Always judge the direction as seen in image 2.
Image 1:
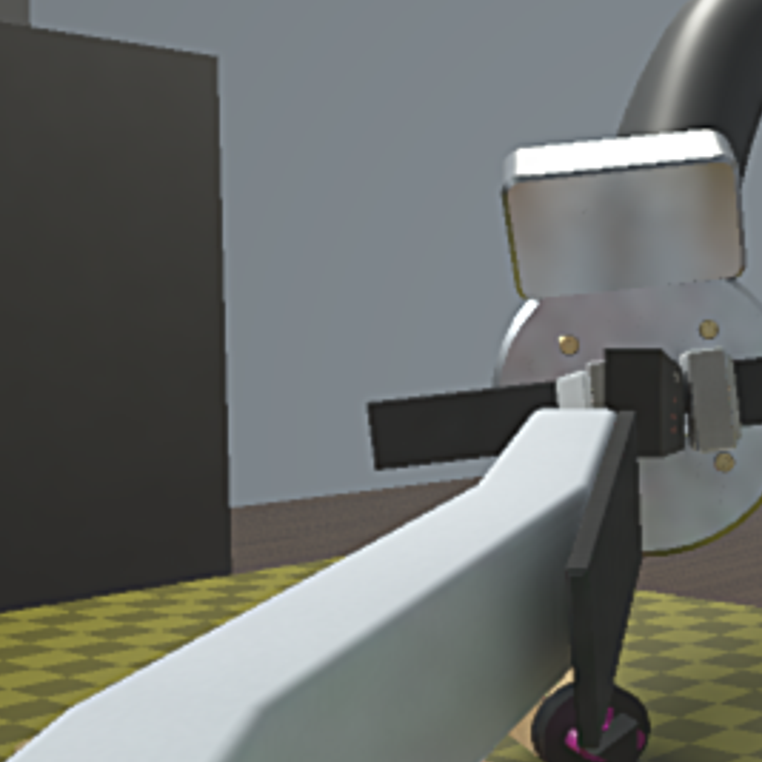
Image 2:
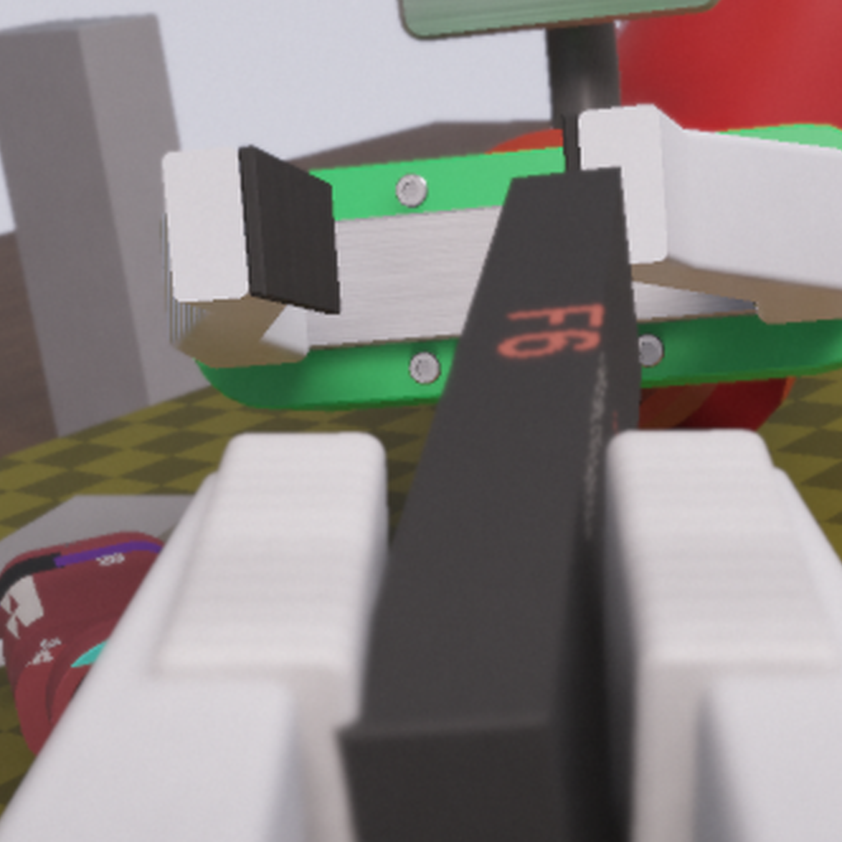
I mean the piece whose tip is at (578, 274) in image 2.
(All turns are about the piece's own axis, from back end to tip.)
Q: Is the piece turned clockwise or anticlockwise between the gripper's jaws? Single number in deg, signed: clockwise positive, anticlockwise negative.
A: -7
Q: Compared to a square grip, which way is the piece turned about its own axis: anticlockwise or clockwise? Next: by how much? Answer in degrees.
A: Anticlockwise, 7 degrees
